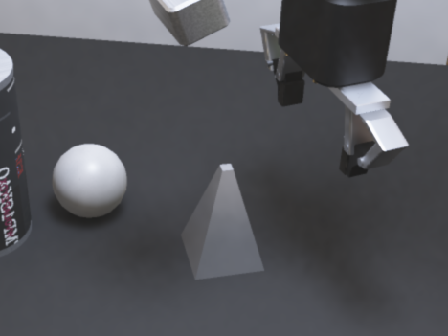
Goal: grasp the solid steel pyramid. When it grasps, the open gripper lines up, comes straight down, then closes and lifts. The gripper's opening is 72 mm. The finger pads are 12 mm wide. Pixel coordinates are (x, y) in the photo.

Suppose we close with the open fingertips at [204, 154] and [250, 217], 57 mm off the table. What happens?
It's held firmly, and lifts cleanly.
